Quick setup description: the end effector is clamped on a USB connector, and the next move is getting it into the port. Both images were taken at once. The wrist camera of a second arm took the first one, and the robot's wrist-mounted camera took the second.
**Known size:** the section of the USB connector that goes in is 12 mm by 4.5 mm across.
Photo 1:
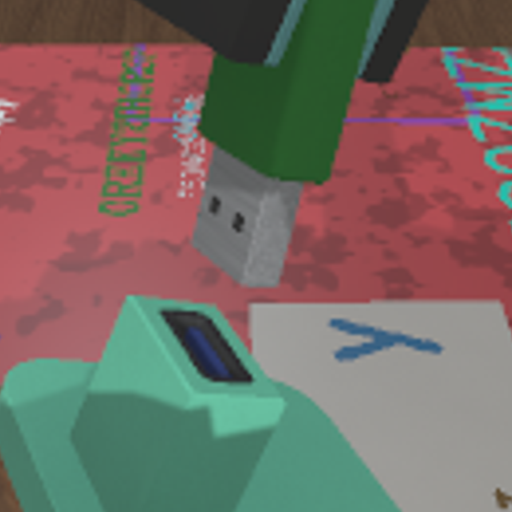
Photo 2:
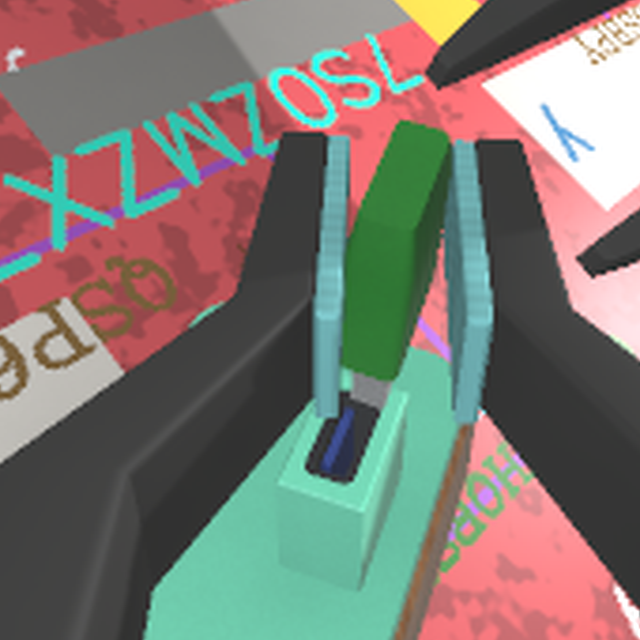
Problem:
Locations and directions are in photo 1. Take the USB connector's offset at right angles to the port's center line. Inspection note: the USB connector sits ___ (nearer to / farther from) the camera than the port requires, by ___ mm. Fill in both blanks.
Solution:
Nearer to, 5.0 mm
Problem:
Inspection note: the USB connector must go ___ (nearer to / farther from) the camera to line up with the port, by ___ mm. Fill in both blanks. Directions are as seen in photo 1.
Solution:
Farther from, 5.0 mm
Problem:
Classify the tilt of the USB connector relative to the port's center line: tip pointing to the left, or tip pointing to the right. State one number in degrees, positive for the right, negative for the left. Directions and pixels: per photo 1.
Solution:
9
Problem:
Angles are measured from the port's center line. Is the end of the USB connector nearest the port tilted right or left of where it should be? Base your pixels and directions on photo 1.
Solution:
right
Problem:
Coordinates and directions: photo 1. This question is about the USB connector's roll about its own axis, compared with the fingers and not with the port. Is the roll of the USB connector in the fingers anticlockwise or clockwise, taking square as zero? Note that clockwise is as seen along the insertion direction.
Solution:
Clockwise
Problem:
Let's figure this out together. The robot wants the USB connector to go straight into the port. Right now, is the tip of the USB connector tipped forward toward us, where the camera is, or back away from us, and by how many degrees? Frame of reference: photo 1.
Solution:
Forward toward us, 5 degrees.
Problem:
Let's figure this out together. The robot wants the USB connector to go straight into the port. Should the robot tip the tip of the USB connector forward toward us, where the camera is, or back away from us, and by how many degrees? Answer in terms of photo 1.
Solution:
Back away from us, 5 degrees.
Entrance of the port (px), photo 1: [205, 345]
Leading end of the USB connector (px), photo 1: [232, 266]
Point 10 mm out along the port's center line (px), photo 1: [238, 270]
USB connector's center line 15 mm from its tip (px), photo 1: [266, 130]
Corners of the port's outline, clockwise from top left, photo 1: [167, 313], [202, 317], [245, 378], [208, 375]
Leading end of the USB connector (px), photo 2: [381, 364]
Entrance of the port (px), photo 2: [344, 434]
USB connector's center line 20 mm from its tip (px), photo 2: [392, 279]
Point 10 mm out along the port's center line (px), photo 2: [346, 388]
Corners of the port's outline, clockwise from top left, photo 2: [343, 395], [376, 404], [346, 478], [311, 466]
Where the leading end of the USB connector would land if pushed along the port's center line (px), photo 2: [377, 421]
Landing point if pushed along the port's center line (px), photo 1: [190, 361]
